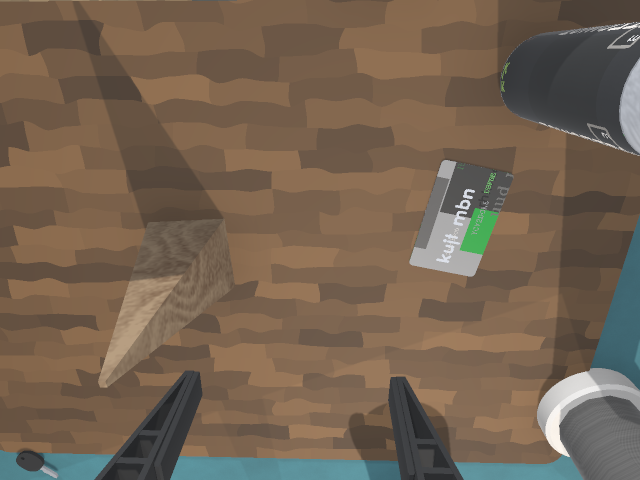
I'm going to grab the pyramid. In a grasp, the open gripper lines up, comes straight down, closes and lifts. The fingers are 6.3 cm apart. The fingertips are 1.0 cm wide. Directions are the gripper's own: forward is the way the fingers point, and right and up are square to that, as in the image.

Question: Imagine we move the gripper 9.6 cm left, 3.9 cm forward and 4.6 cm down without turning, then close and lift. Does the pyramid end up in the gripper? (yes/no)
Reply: no

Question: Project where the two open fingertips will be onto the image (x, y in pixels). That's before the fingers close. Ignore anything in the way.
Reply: [31, 395] and [164, 398]

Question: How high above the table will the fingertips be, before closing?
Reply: 15.2 cm
